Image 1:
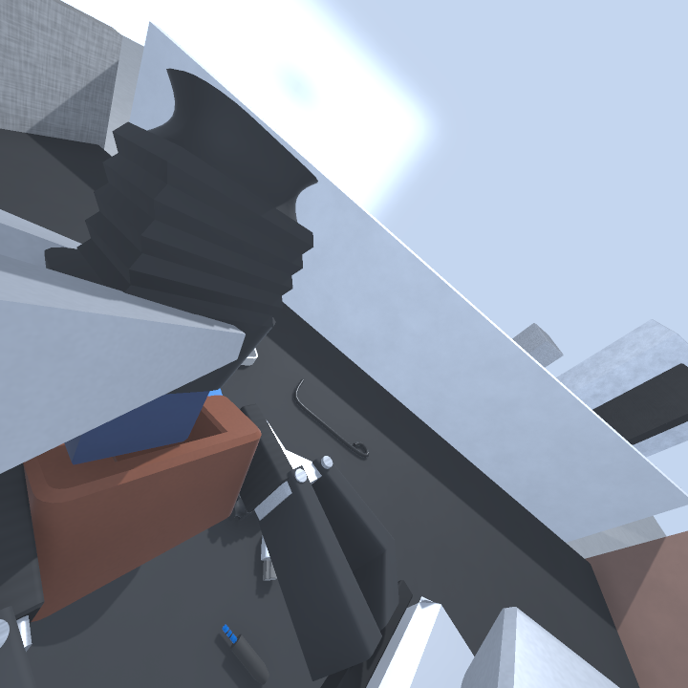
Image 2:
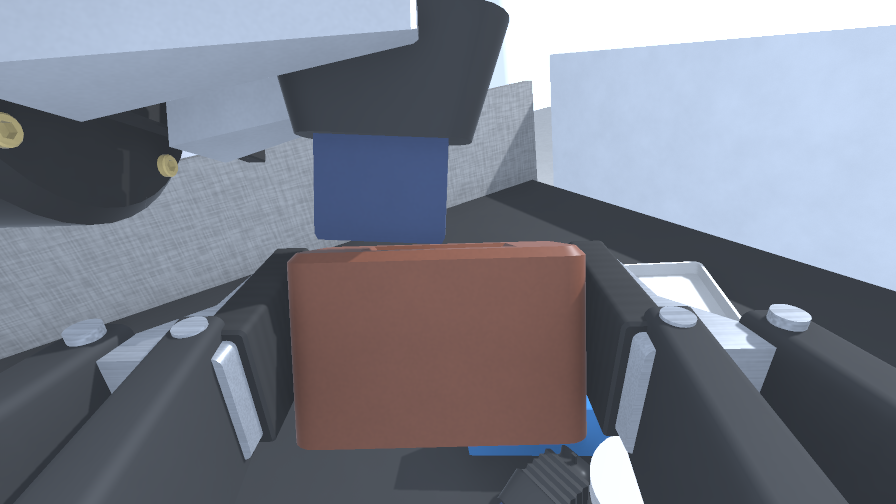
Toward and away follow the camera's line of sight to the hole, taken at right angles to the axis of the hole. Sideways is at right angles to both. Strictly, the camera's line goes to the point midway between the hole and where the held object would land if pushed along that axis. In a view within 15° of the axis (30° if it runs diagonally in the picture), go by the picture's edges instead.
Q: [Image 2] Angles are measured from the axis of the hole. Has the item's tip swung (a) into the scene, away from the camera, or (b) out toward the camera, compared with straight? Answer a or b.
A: a

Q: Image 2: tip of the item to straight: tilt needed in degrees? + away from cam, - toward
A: -5.7°

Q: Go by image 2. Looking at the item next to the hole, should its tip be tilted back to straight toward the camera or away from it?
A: Its tip should be tilted back toward the camera.

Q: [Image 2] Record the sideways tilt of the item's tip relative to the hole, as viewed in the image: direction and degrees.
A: Left, 3.3°

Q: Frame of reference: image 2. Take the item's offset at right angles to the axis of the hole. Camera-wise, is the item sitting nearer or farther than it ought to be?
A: nearer

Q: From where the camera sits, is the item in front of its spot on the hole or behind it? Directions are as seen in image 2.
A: in front

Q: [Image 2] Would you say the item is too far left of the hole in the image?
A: Yes

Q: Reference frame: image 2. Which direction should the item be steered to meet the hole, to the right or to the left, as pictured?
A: It should be steered to the right.
